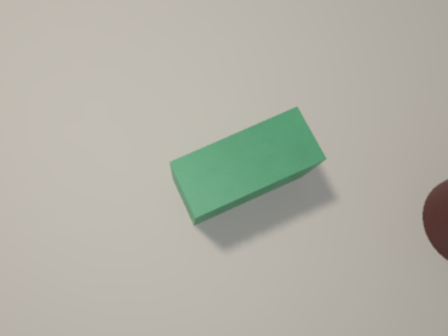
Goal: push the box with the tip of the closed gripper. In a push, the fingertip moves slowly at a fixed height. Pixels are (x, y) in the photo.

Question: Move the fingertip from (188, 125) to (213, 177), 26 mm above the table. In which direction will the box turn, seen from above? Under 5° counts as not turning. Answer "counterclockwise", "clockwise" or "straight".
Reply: counterclockwise
